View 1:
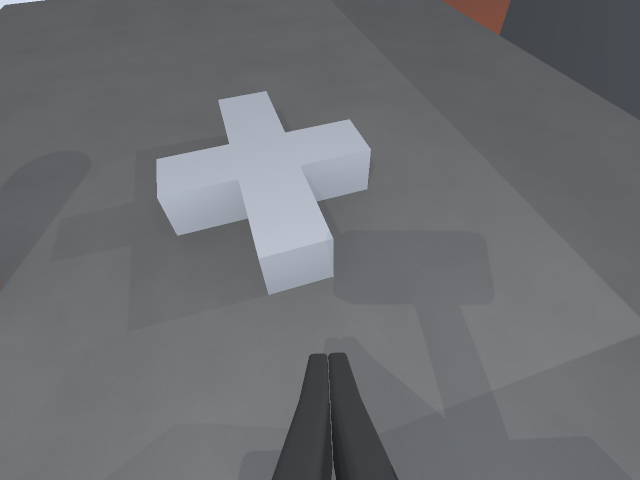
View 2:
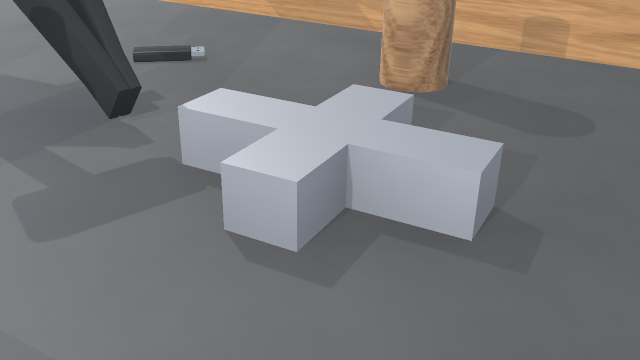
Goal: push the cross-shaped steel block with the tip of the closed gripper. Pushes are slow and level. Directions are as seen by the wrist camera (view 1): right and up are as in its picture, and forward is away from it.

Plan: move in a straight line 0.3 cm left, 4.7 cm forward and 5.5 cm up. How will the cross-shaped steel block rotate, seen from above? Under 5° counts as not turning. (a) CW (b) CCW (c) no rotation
b

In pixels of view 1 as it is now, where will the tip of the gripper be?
[320, 220]

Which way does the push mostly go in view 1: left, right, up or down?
up
